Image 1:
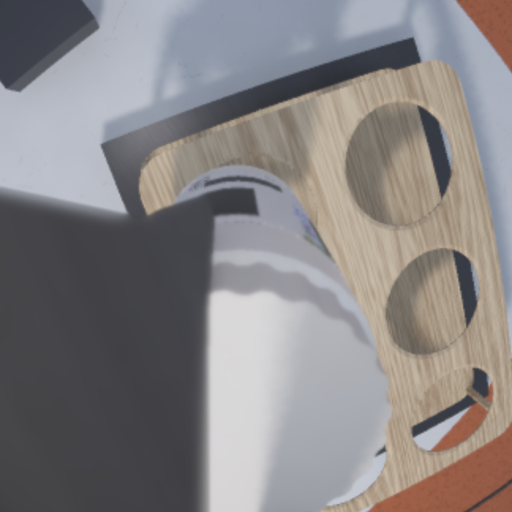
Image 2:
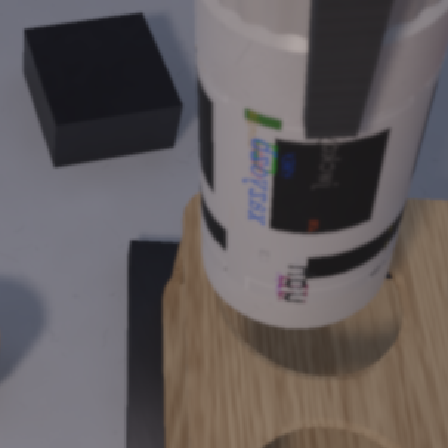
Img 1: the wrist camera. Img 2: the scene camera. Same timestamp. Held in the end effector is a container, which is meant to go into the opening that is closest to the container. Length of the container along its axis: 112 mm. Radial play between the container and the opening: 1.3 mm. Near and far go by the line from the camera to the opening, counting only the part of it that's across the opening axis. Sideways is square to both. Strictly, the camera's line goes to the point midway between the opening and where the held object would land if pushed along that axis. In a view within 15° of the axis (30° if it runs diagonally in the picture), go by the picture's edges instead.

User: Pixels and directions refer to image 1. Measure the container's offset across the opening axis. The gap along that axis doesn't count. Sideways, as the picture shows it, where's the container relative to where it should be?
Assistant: Too far left

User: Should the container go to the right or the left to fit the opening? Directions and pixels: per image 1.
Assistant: It should go to the right.

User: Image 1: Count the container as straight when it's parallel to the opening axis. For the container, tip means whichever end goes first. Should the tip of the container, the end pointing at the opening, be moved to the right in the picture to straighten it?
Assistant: No

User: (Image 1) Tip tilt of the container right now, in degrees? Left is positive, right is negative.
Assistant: -10°

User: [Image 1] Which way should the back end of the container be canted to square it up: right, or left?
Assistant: It should be canted right.

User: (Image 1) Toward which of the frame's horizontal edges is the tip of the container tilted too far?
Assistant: Toward the top edge

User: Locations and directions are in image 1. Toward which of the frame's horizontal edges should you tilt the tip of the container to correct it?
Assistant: Toward the bottom edge

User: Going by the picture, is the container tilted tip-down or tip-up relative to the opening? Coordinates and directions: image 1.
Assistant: tip-up
